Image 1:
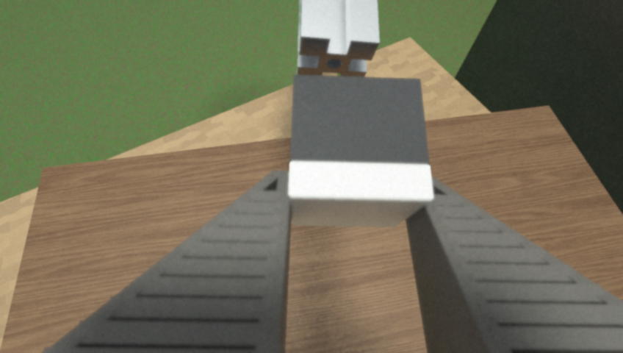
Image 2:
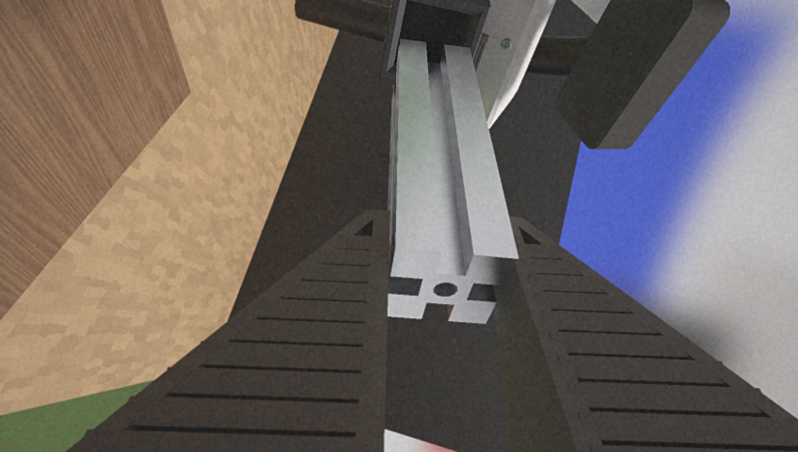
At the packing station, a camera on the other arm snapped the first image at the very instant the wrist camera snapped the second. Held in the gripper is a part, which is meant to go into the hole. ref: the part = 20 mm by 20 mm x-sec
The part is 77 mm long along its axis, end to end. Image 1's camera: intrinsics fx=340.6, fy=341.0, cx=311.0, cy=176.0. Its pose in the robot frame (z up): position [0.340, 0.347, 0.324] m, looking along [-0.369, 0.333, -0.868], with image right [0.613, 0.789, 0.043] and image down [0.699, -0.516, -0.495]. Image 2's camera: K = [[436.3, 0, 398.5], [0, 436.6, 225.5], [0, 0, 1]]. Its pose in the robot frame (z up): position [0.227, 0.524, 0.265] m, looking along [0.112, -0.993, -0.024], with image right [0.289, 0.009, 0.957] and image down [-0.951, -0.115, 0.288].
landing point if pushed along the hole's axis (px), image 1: (334, 108)
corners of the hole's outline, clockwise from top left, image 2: (406, 2), (473, 17), (453, 80), (393, 67)
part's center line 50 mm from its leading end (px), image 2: (437, 187)
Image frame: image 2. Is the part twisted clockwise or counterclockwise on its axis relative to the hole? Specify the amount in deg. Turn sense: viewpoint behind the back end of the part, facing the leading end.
counterclockwise, 4°
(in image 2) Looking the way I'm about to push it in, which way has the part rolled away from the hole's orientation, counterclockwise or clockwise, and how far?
Counterclockwise, 4°.
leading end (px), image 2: (428, 76)
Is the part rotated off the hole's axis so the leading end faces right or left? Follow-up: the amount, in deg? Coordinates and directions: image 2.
left, 2°
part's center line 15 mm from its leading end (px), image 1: (333, 19)
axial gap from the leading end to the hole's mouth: 14 mm
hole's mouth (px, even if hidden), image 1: (348, 108)
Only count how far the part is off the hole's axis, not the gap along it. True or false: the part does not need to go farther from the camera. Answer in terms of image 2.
True
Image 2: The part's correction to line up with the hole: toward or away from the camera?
Toward
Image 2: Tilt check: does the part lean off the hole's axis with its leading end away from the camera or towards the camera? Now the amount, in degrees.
towards, 1°
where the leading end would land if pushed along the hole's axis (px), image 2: (428, 55)
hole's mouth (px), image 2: (431, 43)
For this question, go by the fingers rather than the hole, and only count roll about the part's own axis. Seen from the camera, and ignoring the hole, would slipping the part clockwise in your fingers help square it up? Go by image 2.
No
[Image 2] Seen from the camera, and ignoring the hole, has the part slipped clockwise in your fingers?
Yes
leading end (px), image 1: (334, 63)
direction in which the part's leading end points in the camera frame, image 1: [-0.02, 0.95, -0.30]
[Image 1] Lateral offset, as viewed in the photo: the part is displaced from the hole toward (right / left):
Left
